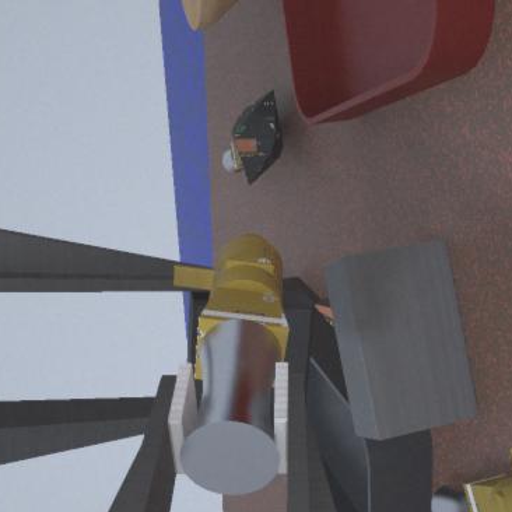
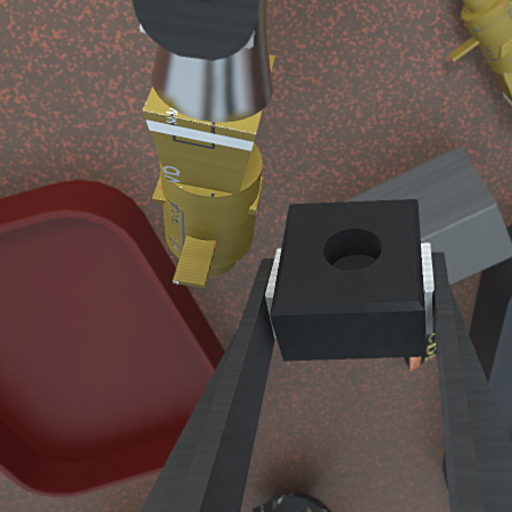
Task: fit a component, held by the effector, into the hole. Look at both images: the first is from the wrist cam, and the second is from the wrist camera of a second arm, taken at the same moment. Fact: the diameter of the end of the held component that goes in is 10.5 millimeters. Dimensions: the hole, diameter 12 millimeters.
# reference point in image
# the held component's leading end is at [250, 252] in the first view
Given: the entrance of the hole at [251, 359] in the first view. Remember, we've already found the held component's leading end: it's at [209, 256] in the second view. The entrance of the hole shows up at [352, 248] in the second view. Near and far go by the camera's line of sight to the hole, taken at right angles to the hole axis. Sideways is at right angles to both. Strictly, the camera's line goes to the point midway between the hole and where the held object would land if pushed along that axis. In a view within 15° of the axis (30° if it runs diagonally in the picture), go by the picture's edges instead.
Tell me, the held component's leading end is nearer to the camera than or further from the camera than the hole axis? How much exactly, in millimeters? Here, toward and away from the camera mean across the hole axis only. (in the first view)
25.3 mm nearer
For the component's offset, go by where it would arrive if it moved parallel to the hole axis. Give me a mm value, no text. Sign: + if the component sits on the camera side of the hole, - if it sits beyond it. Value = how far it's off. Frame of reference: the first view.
25.3
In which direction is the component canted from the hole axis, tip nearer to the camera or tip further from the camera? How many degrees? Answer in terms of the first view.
10 degrees nearer
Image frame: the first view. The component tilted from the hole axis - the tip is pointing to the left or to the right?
right
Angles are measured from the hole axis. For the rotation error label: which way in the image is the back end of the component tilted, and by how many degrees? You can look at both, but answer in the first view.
Left, 17°
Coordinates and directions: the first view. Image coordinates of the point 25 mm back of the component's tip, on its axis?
[245, 304]
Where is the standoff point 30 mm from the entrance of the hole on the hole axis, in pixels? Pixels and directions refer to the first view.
[269, 401]
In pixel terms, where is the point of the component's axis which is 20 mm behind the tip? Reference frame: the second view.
[211, 191]
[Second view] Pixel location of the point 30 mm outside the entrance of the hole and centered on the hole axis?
[336, 121]
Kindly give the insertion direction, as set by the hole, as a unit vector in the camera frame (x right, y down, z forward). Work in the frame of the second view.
[0.05, 0.71, 0.71]
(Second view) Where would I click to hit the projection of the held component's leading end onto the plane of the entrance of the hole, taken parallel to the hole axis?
[212, 262]
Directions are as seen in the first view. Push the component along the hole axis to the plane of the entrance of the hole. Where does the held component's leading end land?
[249, 251]
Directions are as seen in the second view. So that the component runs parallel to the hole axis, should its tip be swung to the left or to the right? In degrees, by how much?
14 degrees right
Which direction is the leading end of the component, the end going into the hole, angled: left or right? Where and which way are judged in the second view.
left
